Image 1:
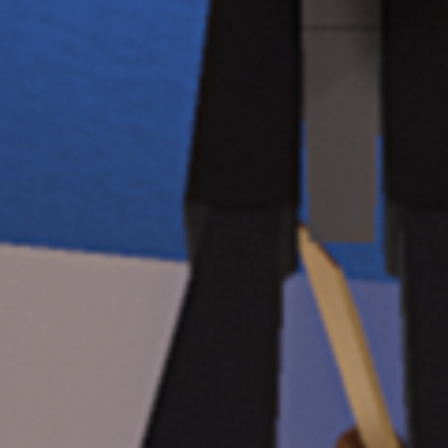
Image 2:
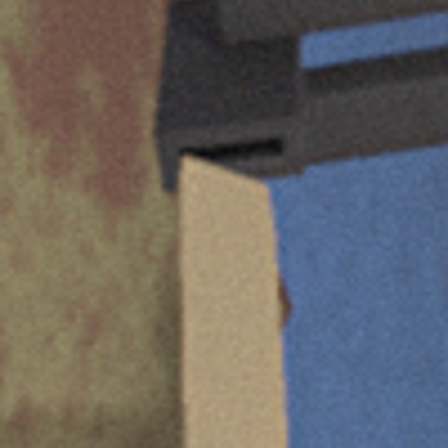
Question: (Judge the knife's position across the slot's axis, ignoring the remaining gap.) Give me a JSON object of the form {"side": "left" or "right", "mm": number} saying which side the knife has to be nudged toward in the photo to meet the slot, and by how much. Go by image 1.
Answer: {"side": "right", "mm": 3.0}
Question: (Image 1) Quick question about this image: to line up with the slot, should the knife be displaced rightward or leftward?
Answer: It should be displaced rightward.
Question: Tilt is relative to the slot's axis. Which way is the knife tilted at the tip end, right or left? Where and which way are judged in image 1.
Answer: Left
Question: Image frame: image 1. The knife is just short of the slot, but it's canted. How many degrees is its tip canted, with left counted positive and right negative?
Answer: +11°
